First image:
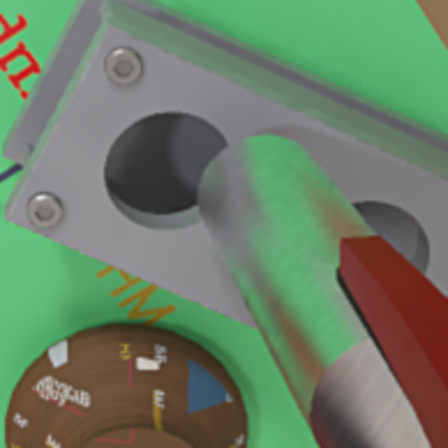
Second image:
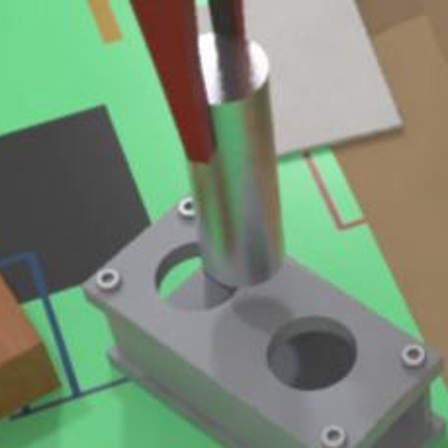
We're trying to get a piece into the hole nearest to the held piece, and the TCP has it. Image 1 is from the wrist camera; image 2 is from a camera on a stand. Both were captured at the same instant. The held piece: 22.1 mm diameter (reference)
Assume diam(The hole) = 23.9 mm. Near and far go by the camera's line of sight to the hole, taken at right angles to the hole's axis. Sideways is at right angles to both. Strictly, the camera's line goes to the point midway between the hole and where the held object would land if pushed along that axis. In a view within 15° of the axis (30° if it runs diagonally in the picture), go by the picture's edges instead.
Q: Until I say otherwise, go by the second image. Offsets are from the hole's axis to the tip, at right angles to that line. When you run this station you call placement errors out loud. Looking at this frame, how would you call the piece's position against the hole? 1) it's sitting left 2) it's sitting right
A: 2
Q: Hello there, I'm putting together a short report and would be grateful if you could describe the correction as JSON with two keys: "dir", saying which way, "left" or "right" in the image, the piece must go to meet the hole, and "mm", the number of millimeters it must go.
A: {"dir": "left", "mm": 12.9}
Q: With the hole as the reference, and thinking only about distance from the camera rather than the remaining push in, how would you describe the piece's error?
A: Closer to the camera than the target
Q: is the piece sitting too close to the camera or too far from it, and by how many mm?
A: too close to the camera, 5.8 mm
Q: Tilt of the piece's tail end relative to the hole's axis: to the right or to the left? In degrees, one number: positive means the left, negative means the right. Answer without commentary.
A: -3
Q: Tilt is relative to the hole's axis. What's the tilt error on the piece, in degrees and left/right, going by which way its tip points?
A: 3° left
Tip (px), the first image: (260, 194)
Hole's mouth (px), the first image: (169, 172)
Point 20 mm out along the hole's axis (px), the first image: (185, 219)
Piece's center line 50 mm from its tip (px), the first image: (356, 341)
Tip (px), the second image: (243, 253)
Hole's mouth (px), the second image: (198, 275)
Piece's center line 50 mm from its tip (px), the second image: (225, 118)
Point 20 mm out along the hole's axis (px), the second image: (186, 227)
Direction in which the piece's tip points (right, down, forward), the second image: [-0.04, 0.52, 0.85]
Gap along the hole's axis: 11.9 mm
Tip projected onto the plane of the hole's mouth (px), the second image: (249, 281)
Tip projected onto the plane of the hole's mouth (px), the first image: (247, 167)
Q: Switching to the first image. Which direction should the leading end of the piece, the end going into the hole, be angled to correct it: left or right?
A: right
